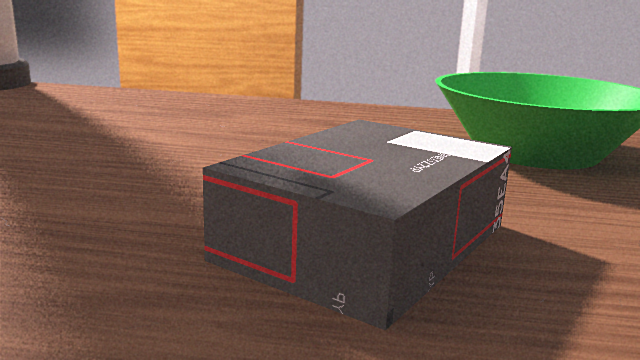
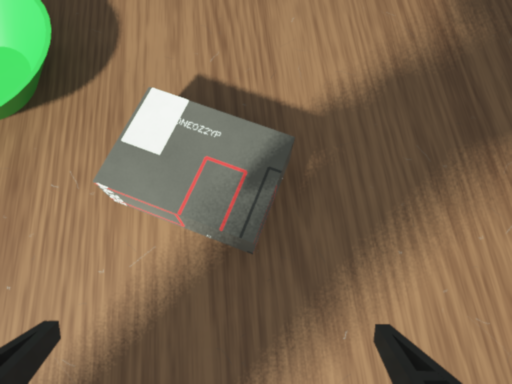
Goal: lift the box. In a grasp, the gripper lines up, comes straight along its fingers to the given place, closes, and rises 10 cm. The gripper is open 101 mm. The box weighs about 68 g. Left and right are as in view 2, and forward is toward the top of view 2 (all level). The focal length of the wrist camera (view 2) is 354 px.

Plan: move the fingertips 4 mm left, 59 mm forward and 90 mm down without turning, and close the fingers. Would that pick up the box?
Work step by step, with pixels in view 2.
Open fingertips: (145, 225) and (309, 227)
Their height above the table: 22 mm
Way in: clear.
The fingers overlap it by 18 mm from their tips.
They meet a corner or a slope.
That's too steep for friction to hold.
Answer: No.

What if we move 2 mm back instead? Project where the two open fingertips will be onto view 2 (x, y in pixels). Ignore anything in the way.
(58, 336) and (374, 339)

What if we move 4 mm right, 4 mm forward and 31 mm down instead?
(109, 318) and (357, 320)

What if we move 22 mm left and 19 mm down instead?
(24, 328) and (298, 331)
